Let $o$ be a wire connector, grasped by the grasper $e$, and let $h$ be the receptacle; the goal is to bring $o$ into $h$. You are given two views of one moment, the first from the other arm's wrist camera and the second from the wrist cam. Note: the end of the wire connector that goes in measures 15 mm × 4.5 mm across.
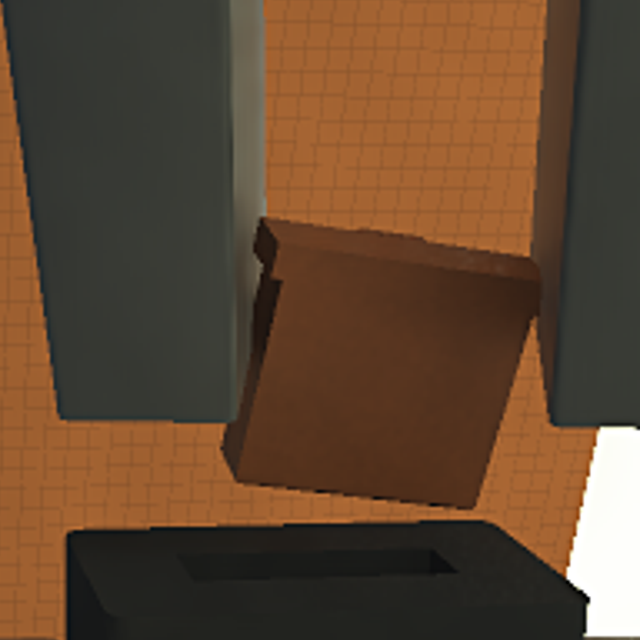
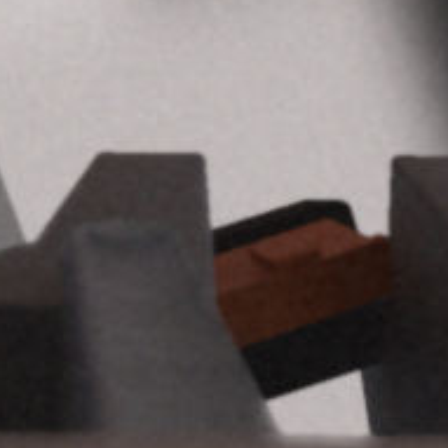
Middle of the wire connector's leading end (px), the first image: (346, 483)
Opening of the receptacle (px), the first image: (316, 564)
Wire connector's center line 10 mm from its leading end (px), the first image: (388, 326)
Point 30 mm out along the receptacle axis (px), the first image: (349, 20)
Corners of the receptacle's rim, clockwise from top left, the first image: (175, 554), (431, 547), (460, 573), (194, 581)
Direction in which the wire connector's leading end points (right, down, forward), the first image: [-0.19, 0.87, 0.45]
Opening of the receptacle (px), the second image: (243, 319)
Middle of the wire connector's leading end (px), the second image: (260, 264)
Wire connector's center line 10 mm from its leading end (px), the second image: (292, 283)
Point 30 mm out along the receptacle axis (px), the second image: (278, 357)
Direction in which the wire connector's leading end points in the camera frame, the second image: [-0.25, -0.08, 0.97]
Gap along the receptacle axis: 3 mm
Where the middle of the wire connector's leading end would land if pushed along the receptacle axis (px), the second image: (256, 262)
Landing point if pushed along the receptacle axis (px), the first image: (342, 538)
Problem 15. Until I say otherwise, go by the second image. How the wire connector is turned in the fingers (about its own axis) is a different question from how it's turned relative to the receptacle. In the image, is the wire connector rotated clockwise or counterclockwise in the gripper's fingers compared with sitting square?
counterclockwise
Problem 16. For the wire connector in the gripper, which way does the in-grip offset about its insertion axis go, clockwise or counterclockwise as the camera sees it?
counterclockwise
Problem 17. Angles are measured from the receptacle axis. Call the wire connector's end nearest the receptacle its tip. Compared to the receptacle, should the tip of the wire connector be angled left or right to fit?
Right.
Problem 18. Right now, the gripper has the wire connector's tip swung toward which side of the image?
Left
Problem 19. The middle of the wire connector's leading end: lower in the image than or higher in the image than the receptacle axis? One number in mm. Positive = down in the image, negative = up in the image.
-6
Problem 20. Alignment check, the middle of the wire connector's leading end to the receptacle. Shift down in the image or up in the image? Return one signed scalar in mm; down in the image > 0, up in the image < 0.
6
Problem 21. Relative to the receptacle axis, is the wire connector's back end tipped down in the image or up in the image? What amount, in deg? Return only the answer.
Down, 7.0°
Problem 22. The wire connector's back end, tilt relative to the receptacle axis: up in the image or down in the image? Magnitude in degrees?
Down, 7.0°
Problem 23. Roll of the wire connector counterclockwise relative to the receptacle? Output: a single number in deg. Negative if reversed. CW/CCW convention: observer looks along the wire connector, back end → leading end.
-0.4
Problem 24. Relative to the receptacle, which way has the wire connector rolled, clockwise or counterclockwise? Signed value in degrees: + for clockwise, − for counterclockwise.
0.4
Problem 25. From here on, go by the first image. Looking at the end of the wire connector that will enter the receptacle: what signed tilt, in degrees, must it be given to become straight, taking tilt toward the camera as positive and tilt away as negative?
7.2°
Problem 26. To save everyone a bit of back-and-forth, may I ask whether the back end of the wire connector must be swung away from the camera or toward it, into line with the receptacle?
Away
